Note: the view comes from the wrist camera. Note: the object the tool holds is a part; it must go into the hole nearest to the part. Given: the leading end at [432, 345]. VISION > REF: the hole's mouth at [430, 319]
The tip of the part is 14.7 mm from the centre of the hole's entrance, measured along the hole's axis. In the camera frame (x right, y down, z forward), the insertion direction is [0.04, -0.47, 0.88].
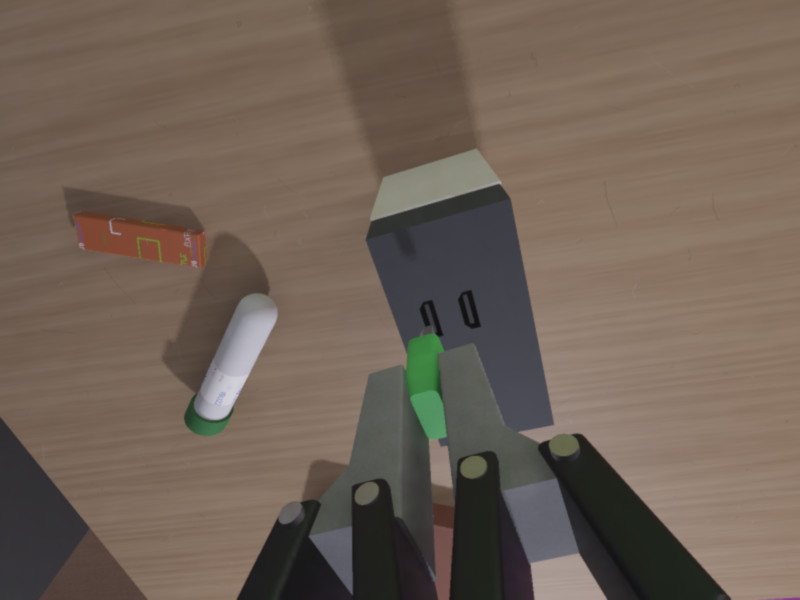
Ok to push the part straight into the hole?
Not yet. Turn the part 3° clockwise, as seen from its rear end. Then slide it straight in.

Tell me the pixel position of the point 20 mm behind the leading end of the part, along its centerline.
[432, 387]

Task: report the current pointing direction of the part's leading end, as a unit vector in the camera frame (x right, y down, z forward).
[0.06, -0.47, 0.88]

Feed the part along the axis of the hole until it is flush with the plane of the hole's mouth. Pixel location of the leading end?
[431, 320]
